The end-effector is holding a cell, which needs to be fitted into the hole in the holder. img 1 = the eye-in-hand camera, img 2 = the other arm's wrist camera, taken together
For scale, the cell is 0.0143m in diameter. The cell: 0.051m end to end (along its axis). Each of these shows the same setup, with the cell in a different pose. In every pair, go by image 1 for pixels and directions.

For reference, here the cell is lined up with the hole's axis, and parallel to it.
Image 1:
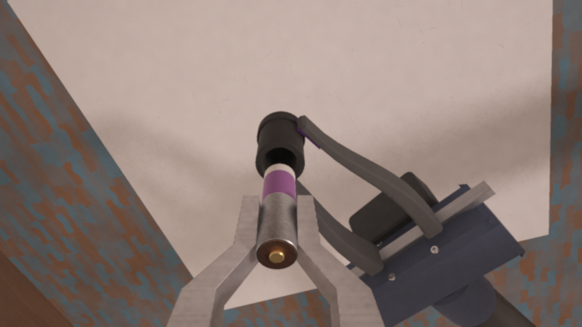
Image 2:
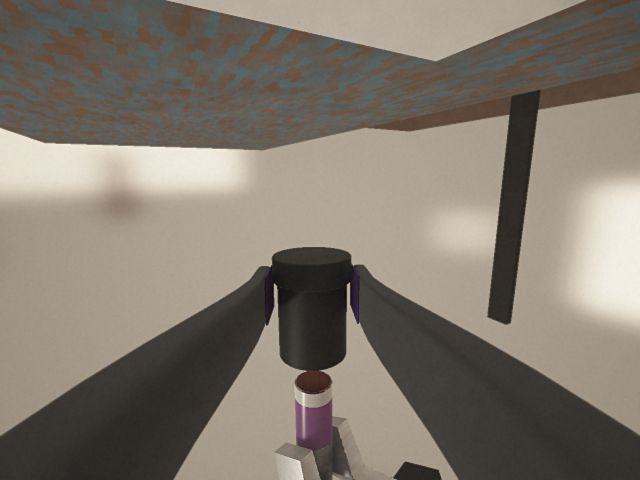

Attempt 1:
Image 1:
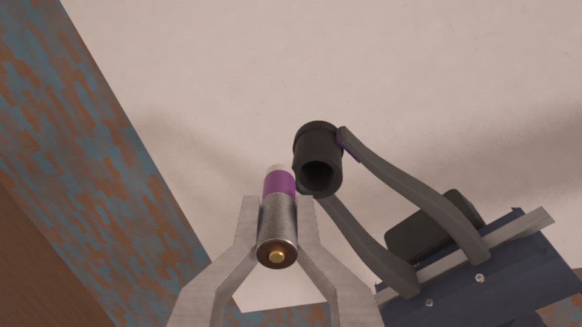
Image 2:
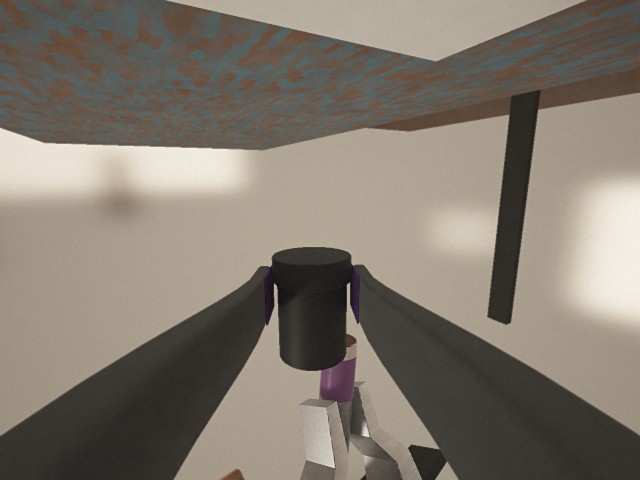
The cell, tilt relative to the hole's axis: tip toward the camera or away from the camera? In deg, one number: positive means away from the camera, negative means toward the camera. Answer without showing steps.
1

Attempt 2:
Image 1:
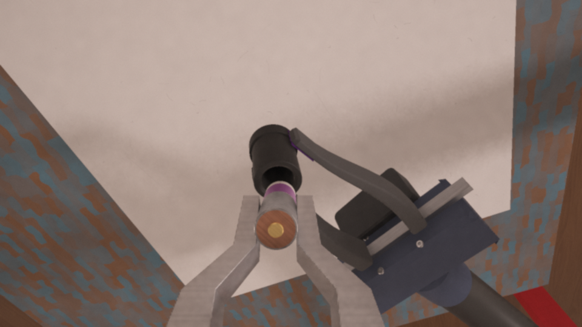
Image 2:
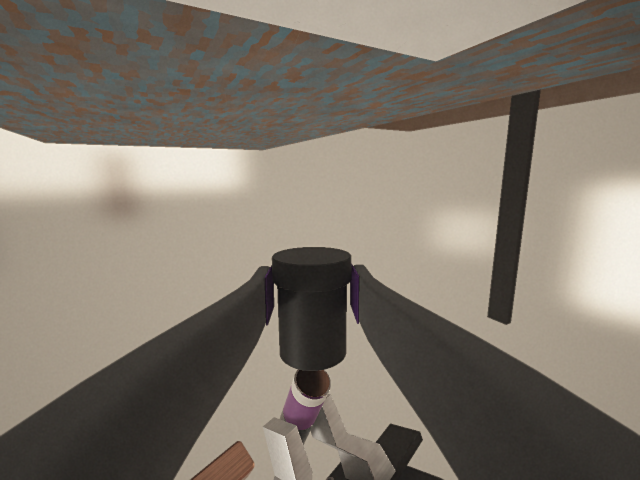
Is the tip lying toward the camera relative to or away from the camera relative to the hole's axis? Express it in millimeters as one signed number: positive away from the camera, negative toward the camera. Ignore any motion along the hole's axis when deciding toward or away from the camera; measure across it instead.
-0.3
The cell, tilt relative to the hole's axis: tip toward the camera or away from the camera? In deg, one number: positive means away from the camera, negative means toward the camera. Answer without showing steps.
27
